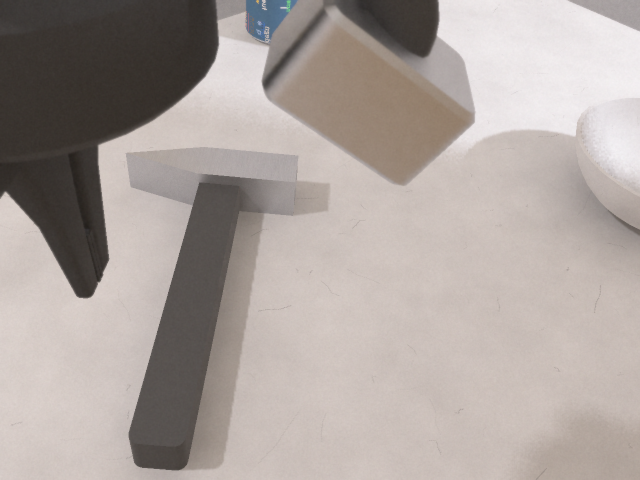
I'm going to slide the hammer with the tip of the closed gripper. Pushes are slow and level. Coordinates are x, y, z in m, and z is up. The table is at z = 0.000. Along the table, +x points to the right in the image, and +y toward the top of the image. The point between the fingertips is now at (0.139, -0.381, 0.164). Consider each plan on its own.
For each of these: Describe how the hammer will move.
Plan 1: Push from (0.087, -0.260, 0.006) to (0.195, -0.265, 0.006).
It slides, and turns counterclockwise by about 30° (seen from above).
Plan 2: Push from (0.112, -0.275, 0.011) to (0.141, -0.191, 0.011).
It slides, and turns counterclockwise by about 10° (seen from above).
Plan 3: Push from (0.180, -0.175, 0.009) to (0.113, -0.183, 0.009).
It slides, and turns clockwise by about 40° (seen from above).
